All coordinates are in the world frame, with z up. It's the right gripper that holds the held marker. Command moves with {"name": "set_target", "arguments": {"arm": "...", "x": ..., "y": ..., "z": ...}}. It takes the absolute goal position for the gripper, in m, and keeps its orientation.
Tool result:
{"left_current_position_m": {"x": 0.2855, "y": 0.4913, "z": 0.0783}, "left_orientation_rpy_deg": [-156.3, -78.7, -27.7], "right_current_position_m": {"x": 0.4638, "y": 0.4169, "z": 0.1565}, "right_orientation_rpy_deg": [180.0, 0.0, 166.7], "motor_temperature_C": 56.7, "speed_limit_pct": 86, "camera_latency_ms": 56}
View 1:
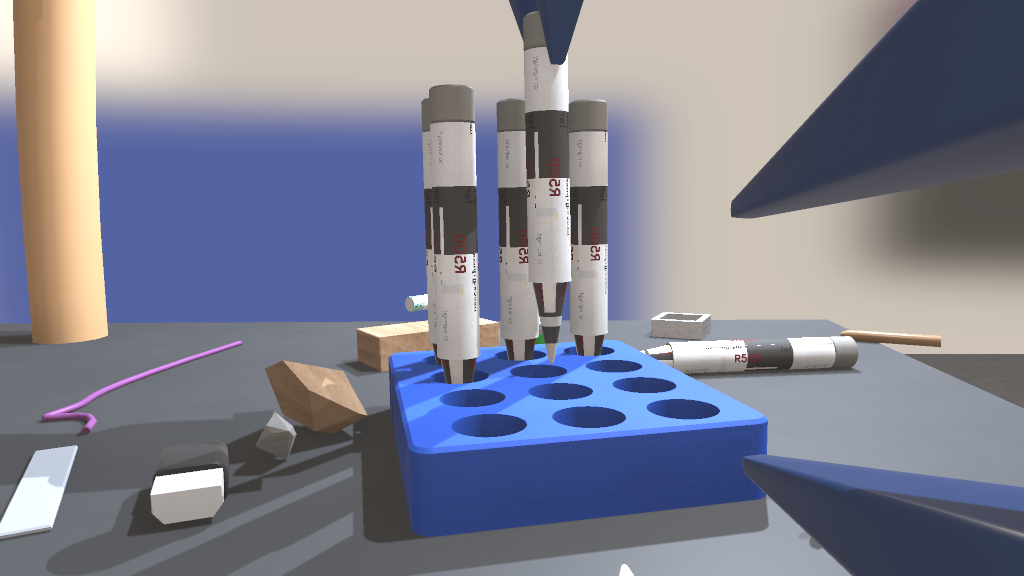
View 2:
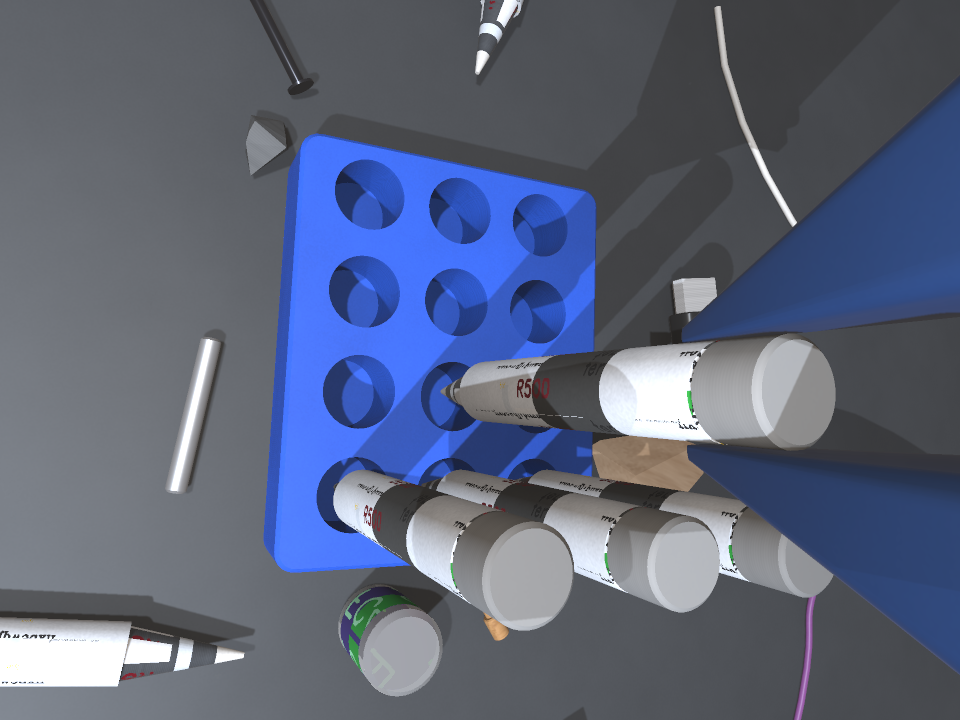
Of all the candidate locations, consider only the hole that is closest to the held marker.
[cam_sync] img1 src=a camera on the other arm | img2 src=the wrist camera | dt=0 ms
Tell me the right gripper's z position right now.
0.1565

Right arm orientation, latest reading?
[180.0, 0.0, 166.7]
